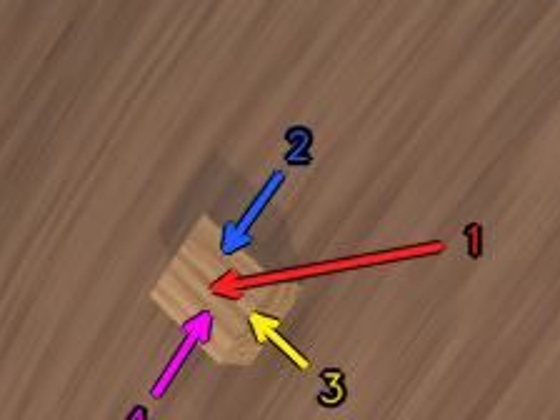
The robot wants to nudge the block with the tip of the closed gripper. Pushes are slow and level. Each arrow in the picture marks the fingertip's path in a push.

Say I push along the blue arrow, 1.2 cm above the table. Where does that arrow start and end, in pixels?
From (279, 175) to (227, 248)

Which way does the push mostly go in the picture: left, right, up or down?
down

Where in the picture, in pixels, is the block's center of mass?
(226, 290)

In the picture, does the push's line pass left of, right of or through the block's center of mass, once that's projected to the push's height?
Left of it

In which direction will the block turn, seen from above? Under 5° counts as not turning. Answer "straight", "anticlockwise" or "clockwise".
anticlockwise
